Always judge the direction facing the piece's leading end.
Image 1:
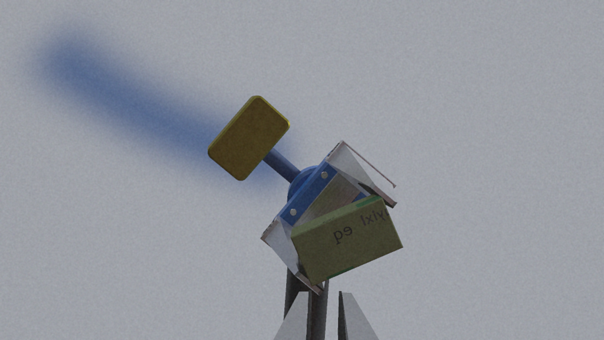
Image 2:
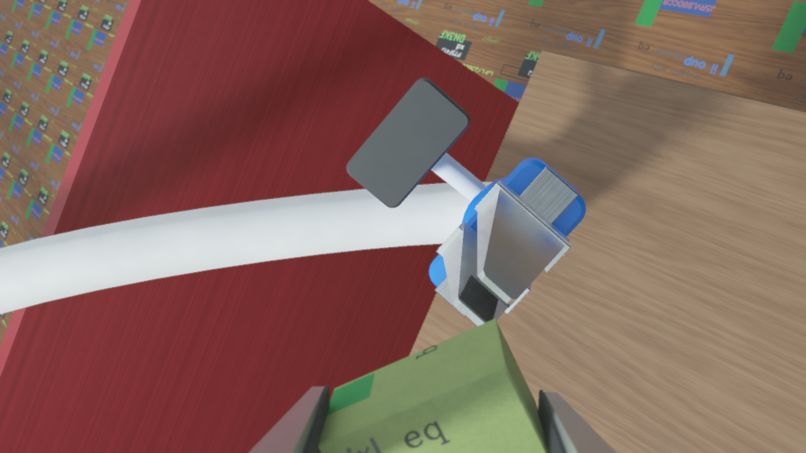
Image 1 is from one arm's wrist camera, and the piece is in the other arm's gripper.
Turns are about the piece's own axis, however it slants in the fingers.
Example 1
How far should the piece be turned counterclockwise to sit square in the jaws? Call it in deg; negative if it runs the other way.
27
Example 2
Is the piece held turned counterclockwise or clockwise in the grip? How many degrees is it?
clockwise, 27°
